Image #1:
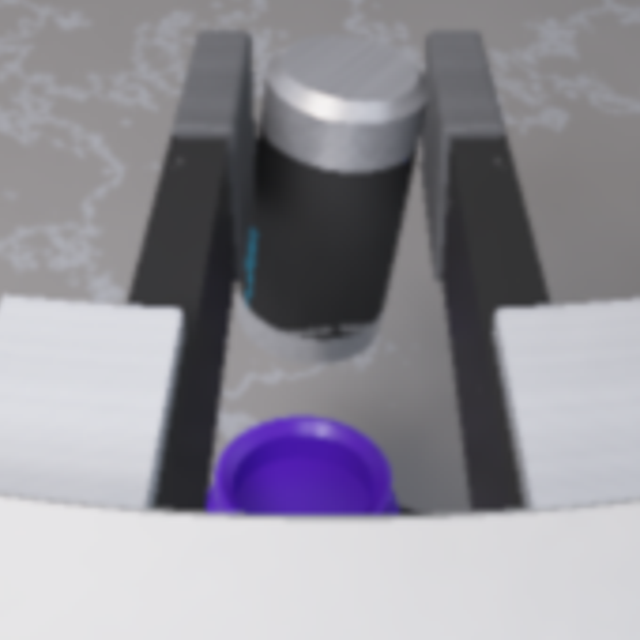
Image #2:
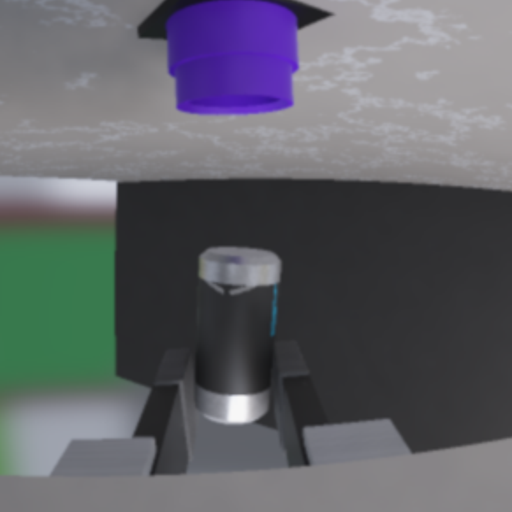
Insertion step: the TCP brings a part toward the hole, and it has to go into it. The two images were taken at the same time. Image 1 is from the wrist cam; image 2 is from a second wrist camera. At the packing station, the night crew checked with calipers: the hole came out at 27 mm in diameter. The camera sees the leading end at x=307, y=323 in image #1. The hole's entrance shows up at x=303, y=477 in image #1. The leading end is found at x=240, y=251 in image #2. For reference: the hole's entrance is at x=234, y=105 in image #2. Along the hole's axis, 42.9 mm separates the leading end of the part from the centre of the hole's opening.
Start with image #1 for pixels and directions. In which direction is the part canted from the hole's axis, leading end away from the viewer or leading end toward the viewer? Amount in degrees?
0.4 degrees toward

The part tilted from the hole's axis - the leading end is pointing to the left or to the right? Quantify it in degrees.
5.4 degrees left

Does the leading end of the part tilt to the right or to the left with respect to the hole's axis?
Left

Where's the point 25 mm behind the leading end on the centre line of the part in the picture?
x=326, y=208

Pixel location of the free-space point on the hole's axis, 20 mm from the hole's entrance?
x=305, y=412

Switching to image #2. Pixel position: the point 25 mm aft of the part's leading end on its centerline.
x=235, y=333

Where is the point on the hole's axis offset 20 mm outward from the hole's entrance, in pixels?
x=237, y=173

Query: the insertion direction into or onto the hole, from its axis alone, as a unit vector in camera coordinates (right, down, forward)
[-0.04, -0.97, -0.25]

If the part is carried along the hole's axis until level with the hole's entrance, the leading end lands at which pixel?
x=235, y=105

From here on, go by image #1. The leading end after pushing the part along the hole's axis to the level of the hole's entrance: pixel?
x=302, y=477

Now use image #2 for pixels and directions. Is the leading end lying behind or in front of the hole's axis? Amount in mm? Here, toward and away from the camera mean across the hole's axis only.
0.1 mm behind
